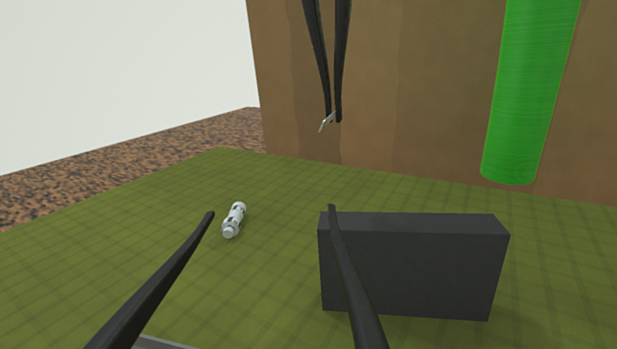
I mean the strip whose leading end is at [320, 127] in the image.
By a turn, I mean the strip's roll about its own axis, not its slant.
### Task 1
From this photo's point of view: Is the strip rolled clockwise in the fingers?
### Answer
yes
